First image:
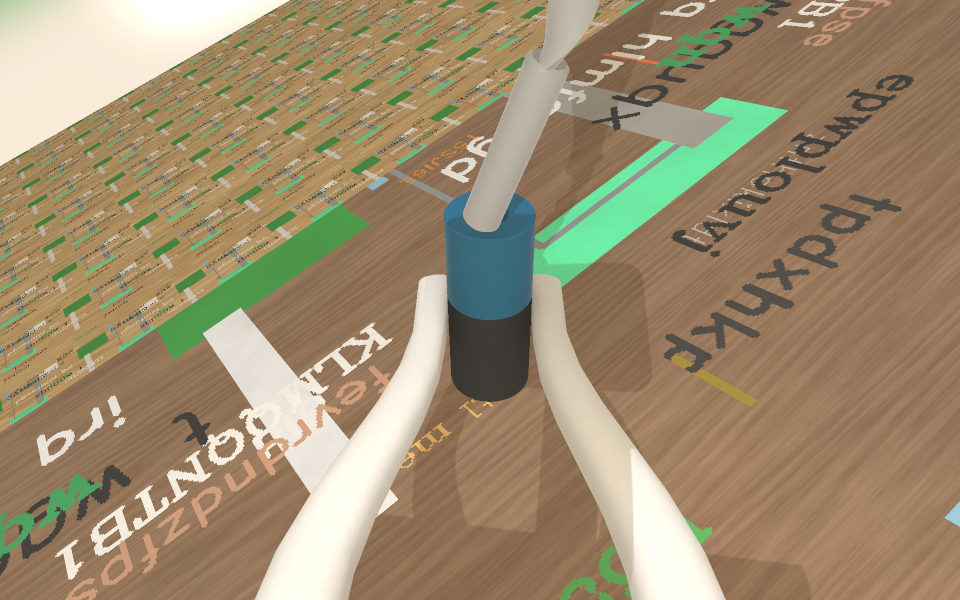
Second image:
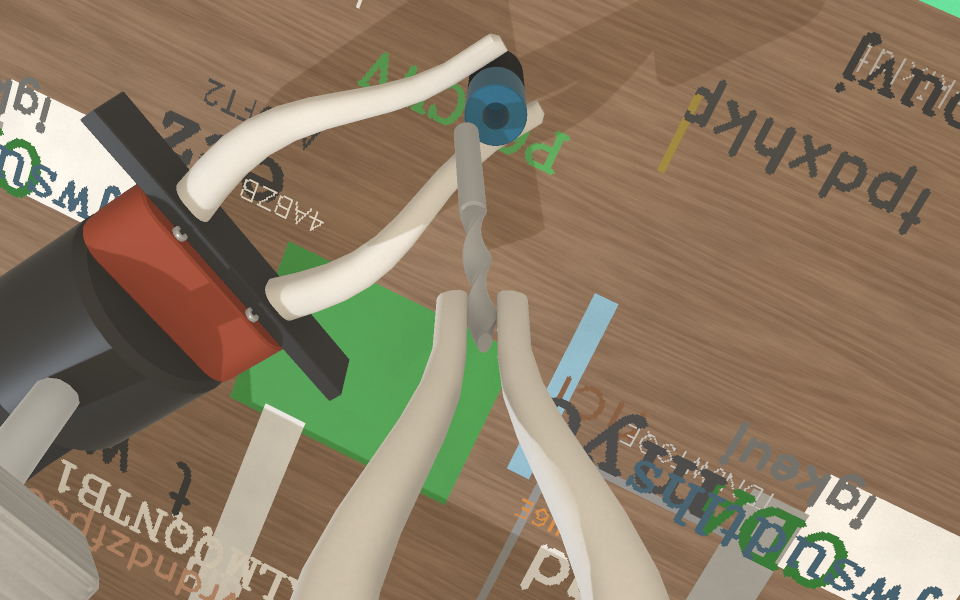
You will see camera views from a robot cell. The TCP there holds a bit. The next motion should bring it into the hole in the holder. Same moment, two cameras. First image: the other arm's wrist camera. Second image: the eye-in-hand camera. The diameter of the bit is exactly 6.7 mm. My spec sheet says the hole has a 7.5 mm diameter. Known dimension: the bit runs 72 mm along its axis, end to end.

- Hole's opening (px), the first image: (489, 212)
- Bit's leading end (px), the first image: (480, 221)
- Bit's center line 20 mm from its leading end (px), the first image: (520, 128)
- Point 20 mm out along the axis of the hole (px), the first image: (489, 113)
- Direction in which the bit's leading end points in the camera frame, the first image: [-0.31, 0.65, 0.69]
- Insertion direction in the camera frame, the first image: [0.01, 0.75, 0.66]
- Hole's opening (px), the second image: (495, 116)
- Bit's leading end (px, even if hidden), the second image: (466, 131)
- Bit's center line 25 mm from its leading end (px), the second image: (471, 192)
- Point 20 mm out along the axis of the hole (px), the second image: (495, 140)
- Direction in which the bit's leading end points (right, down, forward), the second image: [-0.07, -0.75, 0.65]
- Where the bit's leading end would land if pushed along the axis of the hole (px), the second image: (466, 126)
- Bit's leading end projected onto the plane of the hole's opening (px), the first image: (480, 239)
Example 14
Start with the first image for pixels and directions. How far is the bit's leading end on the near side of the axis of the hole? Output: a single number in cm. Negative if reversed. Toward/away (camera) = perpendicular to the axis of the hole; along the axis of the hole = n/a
0.83
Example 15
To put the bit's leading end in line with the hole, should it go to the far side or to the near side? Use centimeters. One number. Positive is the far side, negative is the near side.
0.83
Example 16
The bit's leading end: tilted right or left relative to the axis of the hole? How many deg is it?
Left, 18.5°
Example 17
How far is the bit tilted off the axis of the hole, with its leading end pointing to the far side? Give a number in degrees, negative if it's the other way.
5.8
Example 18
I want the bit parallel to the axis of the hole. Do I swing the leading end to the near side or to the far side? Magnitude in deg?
Near side, 5.8°
